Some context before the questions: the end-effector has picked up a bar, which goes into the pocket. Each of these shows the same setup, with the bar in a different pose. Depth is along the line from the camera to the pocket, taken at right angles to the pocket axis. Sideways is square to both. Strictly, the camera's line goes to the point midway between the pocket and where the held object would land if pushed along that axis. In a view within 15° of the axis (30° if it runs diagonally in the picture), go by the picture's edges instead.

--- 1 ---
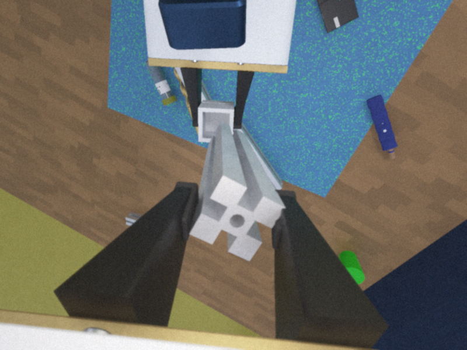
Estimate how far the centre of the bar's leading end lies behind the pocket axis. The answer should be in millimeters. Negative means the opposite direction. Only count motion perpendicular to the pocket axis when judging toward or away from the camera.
3.7

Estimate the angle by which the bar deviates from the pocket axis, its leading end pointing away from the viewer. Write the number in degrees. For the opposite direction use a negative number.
9

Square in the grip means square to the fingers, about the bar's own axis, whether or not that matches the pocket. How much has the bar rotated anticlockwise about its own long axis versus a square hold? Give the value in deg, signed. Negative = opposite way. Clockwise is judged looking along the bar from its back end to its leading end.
-26

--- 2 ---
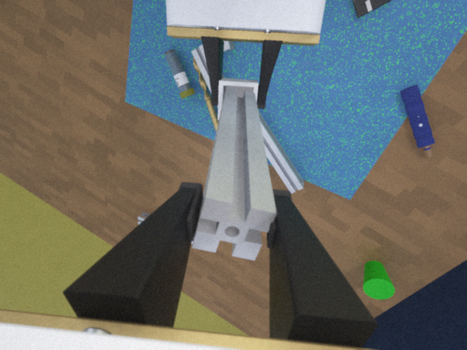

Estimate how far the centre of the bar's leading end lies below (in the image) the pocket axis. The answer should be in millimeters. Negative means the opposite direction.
0.1

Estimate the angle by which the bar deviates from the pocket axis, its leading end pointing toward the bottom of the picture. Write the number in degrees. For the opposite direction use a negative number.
-8

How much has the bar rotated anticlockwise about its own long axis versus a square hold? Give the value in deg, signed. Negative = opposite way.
-13

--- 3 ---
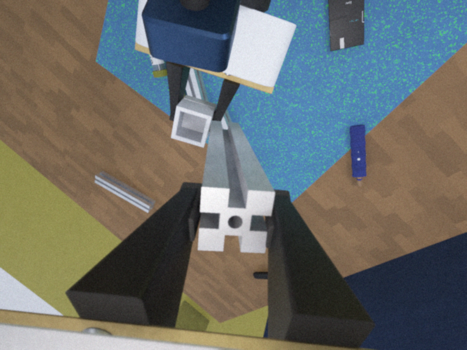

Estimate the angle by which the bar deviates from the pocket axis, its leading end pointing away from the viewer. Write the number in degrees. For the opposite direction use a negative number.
14

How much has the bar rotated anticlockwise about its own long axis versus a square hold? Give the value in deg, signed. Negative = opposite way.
-2
